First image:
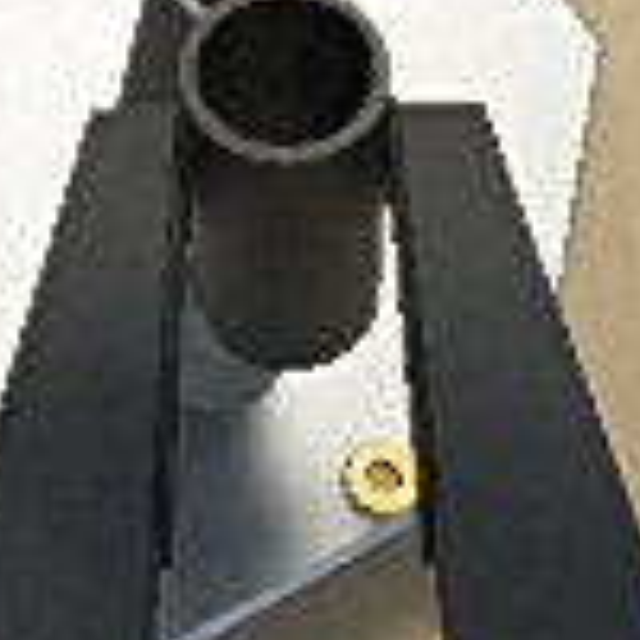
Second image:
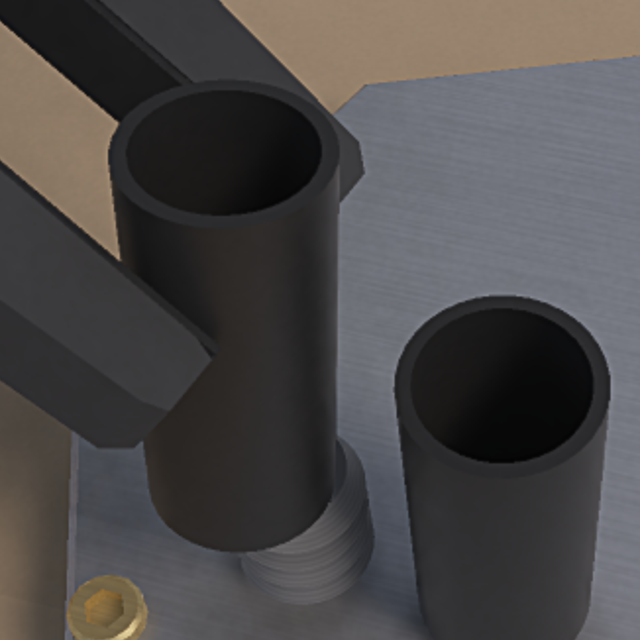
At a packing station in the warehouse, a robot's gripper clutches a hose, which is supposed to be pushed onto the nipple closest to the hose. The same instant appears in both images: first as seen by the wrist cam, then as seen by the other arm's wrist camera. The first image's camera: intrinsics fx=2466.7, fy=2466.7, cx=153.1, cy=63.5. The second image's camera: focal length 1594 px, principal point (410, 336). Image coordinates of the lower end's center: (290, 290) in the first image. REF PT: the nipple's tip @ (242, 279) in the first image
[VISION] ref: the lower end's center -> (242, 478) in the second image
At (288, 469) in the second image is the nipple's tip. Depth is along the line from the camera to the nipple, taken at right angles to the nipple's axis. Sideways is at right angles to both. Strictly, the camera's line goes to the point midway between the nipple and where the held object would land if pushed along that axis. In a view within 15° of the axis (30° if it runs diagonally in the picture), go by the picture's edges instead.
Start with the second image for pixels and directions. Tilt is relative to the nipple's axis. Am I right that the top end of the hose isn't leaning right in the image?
No
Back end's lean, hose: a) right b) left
a
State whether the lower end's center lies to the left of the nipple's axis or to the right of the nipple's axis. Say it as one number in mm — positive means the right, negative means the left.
-4
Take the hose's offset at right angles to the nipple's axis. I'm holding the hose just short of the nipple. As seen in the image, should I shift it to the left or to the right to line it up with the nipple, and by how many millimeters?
To the right, 4 mm
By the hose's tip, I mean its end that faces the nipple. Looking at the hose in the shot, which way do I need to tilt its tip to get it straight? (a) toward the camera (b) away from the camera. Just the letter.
b
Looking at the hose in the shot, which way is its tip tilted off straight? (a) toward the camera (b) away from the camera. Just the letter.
a
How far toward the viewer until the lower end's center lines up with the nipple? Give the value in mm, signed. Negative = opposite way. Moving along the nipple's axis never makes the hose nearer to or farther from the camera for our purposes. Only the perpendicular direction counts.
-1
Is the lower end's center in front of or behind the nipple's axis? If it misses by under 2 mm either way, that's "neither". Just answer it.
neither
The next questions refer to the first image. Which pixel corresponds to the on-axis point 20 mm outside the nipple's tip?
(288, 157)
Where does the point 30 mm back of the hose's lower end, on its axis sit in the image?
(285, 92)
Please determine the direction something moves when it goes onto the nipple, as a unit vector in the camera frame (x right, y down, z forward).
[-0.14, 0.52, 0.84]
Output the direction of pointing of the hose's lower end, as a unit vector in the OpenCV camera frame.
[0.06, 0.53, 0.85]
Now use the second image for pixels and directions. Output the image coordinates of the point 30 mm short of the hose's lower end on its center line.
(226, 186)
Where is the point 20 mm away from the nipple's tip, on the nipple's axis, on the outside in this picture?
(255, 328)
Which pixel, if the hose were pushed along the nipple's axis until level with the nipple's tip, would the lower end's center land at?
(246, 493)
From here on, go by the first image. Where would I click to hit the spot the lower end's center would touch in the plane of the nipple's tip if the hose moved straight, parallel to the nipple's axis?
(284, 303)
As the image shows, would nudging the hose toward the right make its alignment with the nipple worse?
Yes
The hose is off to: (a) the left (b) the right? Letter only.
b
